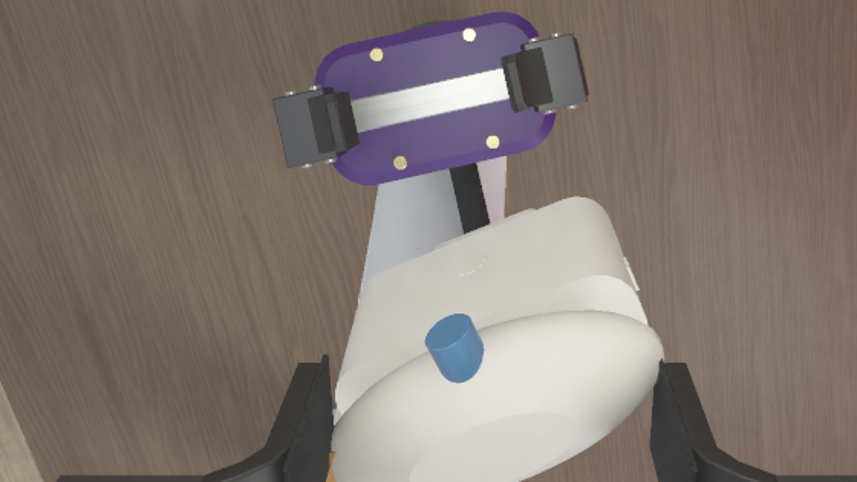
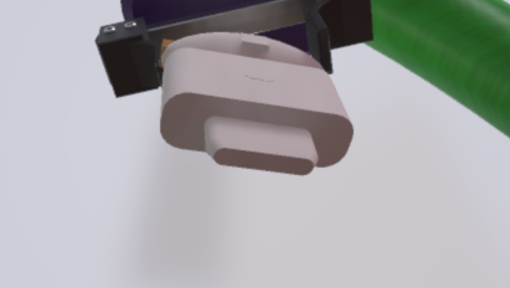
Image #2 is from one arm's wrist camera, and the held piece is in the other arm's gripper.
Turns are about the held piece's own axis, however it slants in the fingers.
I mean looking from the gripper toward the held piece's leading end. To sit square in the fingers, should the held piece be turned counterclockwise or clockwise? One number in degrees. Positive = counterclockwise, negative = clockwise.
-23
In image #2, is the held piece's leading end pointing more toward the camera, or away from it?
Toward
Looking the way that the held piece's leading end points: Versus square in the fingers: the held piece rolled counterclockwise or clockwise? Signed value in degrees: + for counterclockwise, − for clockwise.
23
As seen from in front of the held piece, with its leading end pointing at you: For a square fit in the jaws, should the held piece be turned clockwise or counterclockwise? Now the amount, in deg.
Counterclockwise, 23°
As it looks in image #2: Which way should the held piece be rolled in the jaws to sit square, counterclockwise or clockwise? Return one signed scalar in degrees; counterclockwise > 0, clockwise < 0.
23
